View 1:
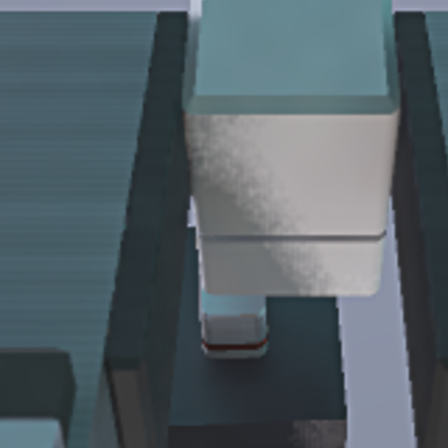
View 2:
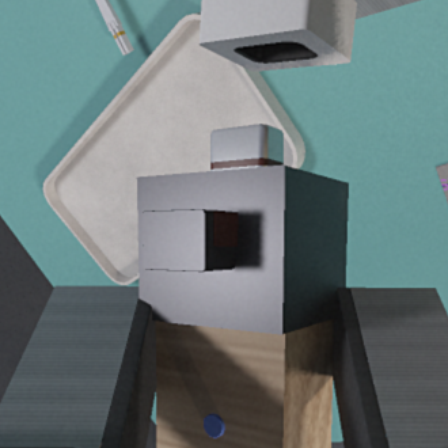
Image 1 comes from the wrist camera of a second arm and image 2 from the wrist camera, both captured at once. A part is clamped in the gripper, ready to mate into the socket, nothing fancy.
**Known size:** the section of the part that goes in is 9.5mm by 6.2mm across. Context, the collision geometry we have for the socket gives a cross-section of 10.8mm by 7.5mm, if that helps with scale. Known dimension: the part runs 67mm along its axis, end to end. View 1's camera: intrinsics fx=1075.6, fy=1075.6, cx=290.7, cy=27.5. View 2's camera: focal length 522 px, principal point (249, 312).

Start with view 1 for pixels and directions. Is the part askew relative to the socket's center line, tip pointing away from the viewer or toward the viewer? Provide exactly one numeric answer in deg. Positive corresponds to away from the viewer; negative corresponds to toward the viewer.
5
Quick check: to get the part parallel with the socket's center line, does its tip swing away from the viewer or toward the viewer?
Toward
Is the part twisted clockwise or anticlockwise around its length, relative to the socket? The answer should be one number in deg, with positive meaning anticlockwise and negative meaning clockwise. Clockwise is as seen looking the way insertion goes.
-2
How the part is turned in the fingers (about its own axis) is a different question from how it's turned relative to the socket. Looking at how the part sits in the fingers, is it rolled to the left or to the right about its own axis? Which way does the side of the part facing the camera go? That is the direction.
Left
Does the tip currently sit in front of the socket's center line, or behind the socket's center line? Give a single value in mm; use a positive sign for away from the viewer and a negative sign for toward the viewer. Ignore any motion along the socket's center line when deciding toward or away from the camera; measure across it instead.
0.4
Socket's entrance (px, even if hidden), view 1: (291, 203)
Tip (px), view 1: (232, 274)
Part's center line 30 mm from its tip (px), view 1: (242, 435)
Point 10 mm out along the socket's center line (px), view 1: (291, 264)
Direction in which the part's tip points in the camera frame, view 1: [0.00, -0.76, -0.65]
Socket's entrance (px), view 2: (275, 53)
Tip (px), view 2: (247, 130)
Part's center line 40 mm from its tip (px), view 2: (245, 404)
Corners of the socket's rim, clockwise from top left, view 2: (230, 48), (295, 40), (320, 57), (258, 63)
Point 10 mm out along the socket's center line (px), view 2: (269, 124)
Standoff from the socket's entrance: 11.9 mm
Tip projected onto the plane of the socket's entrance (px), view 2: (254, 40)
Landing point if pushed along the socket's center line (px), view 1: (227, 202)
